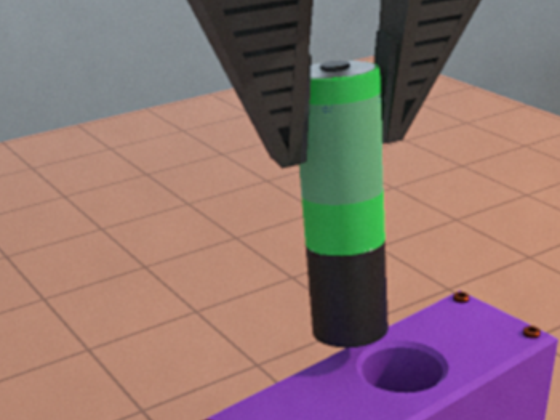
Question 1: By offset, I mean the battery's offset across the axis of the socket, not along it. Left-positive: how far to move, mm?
-14 mm
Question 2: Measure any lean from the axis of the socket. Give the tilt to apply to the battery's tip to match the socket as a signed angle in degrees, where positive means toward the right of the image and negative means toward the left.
-4°
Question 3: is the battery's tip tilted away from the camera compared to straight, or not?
no
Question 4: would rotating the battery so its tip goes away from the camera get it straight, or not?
yes
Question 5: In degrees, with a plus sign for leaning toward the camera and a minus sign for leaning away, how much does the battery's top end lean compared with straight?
-6°
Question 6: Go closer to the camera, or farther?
Closer.
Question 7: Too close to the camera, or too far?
Too far.
